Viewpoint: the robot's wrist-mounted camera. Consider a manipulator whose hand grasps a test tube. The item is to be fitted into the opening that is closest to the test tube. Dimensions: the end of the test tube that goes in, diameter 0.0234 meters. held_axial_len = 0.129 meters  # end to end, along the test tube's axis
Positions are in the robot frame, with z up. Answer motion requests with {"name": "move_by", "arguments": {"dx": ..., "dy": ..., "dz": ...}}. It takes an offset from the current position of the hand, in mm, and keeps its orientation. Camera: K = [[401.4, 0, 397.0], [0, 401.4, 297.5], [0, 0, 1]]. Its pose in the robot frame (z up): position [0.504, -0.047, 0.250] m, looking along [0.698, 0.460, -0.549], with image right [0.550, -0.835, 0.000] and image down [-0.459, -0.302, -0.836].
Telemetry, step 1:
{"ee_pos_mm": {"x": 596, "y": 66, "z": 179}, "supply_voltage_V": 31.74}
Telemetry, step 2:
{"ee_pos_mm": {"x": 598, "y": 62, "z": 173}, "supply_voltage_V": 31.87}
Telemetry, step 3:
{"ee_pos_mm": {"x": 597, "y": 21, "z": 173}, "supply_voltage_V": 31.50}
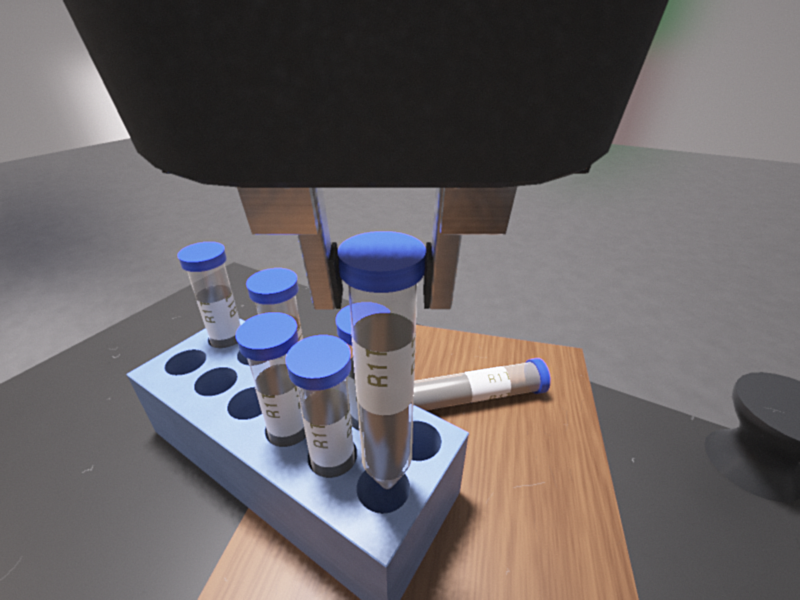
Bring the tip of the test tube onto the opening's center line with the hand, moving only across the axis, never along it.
{"name": "move_by", "arguments": {"dx": -1, "dy": 2, "dz": 0}}
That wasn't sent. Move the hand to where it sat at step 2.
{"name": "move_by", "arguments": {"dx": 1, "dy": 41, "dz": 0}}
